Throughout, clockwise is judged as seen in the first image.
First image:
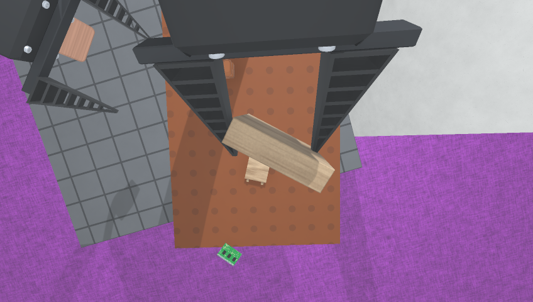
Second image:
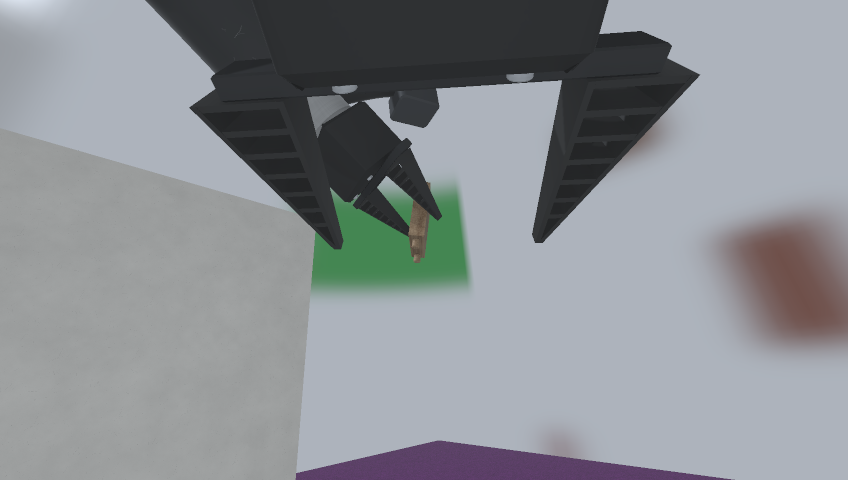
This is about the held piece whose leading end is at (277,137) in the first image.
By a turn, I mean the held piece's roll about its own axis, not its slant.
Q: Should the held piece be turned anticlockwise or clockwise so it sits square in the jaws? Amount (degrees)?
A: anticlockwise, 30°
